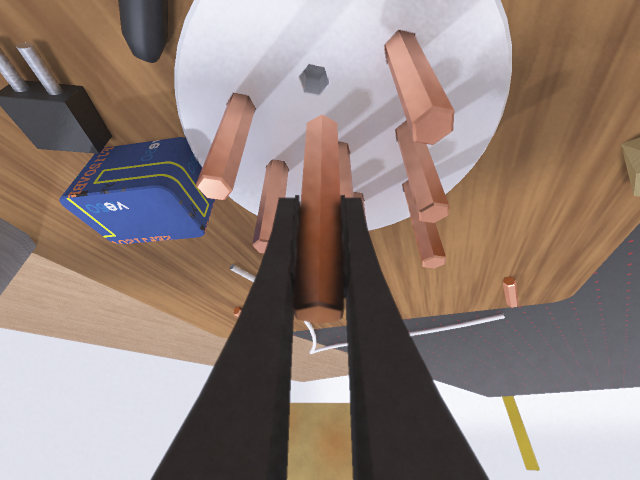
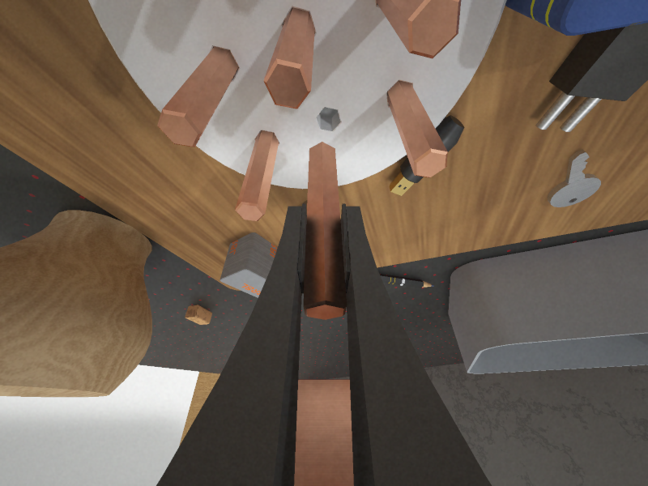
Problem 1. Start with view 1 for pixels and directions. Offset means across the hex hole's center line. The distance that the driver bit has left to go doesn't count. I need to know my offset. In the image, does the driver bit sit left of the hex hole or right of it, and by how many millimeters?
Right of it, 2.7 mm
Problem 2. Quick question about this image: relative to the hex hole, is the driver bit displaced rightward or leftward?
It's displaced rightward.
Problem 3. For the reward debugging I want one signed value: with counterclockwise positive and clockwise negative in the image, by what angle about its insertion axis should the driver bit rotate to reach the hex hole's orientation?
19°
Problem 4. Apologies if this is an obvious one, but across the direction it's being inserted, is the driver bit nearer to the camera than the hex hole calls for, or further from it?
further
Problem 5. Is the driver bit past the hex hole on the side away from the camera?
Yes
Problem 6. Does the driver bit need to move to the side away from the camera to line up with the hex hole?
No
